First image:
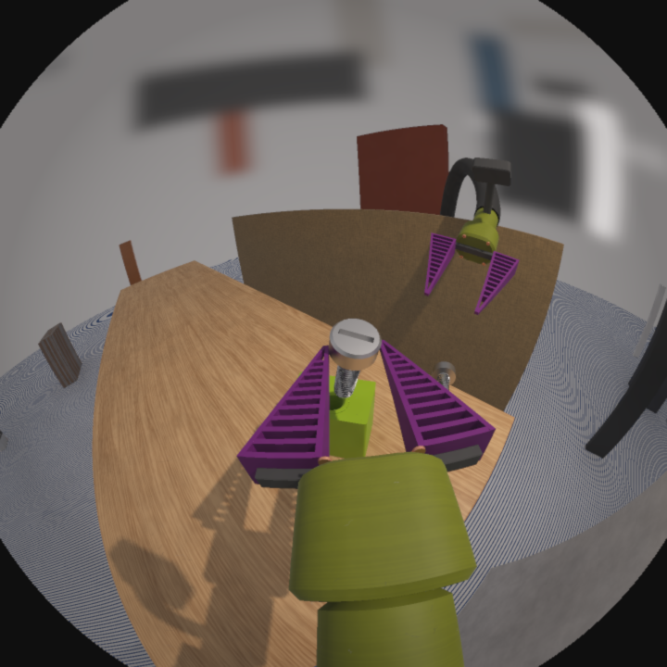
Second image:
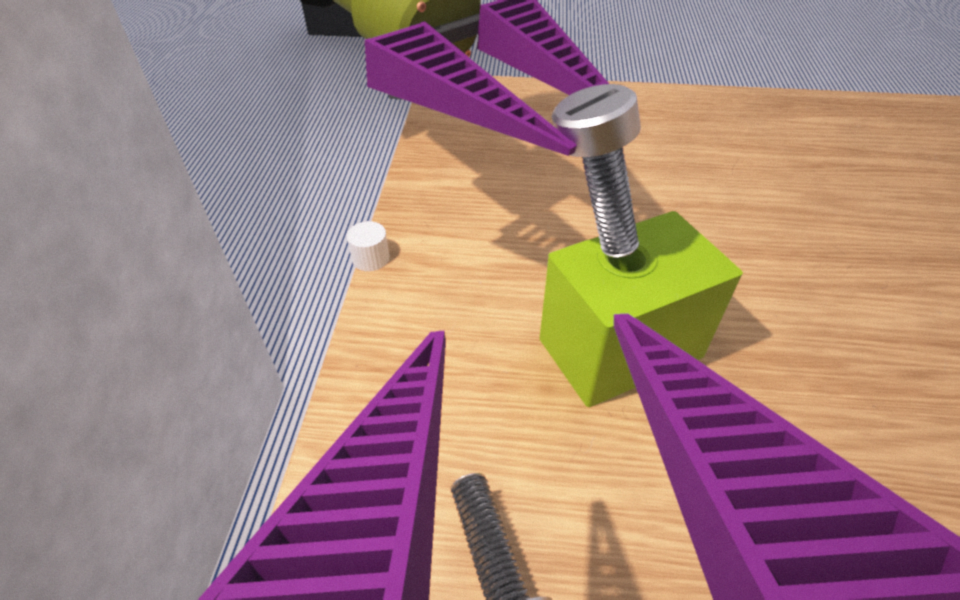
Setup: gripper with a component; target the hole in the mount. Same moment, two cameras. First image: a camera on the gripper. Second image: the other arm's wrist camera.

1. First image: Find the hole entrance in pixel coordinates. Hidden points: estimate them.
(332, 401)
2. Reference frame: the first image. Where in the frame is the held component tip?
(343, 389)
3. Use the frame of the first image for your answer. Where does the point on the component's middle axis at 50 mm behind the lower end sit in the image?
(350, 361)
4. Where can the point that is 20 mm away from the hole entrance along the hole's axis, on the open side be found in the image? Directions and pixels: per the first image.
(331, 387)
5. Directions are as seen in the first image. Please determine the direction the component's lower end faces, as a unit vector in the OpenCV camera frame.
[-0.08, 0.66, 0.75]
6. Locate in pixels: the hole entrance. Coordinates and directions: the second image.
(627, 255)
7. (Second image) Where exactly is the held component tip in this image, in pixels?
(620, 246)
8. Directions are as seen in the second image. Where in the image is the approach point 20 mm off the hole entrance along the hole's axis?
(634, 228)
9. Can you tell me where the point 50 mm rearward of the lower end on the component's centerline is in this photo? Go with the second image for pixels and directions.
(604, 164)
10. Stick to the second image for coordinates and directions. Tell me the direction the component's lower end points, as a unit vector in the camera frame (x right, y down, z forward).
[0.30, 0.73, 0.61]
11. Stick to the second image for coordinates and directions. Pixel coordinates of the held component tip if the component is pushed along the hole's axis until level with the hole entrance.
(615, 266)
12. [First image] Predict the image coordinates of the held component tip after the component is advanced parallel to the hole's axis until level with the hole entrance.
(344, 399)
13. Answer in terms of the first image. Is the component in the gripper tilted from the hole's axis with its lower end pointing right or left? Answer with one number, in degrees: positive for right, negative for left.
-7
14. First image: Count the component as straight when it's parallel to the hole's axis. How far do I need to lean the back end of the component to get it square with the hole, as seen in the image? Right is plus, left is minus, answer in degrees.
-7°
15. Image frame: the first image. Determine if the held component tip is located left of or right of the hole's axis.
right
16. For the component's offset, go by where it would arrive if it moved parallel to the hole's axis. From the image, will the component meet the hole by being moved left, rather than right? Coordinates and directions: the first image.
Yes
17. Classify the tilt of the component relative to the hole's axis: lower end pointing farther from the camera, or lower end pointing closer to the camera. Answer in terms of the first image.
farther
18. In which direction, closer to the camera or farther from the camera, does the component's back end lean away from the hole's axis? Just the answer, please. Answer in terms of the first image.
closer
